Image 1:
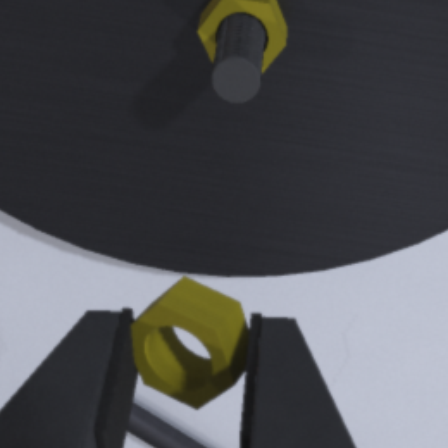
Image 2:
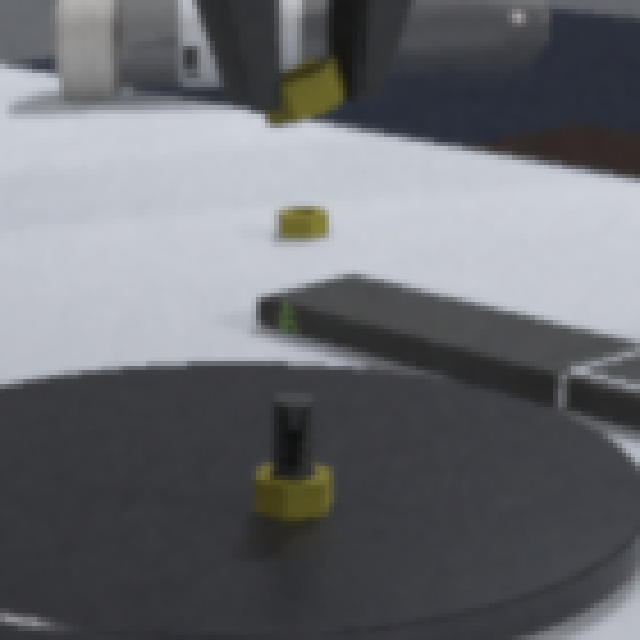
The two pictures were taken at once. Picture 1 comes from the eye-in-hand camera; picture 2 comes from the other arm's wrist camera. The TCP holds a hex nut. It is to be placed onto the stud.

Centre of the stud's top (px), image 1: [235, 81]
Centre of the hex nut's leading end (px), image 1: [204, 328]
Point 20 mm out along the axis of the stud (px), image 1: [221, 177]
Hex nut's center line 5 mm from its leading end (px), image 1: [178, 358]
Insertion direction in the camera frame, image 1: [0.05, -0.73, 0.68]
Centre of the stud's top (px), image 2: [293, 398]
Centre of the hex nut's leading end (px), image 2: [308, 110]
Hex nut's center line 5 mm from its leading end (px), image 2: [293, 75]
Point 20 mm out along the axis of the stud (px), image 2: [295, 254]
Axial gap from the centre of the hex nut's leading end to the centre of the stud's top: 39.7 mm
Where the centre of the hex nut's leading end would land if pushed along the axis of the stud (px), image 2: [304, 404]
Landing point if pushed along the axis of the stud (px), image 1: [235, 105]

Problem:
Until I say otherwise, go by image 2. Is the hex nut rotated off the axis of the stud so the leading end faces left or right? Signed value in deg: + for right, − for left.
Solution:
21

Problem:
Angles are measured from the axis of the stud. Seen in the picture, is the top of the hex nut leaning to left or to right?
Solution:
left

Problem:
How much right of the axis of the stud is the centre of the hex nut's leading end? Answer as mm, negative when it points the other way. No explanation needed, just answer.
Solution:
1.4

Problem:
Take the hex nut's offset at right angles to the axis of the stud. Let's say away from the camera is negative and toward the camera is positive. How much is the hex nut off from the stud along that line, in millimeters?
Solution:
+2.7 mm

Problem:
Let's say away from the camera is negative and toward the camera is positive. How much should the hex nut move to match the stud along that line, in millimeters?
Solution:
-2.7 mm

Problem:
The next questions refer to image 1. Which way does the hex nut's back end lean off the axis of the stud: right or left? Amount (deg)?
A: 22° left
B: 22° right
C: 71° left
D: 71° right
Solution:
A

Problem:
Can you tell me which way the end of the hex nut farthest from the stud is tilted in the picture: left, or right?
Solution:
Left

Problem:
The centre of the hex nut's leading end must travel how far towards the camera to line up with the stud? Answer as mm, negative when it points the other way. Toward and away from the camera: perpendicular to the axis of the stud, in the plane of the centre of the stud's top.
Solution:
3.0

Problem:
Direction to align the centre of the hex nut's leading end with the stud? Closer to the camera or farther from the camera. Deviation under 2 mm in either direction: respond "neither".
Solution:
Closer
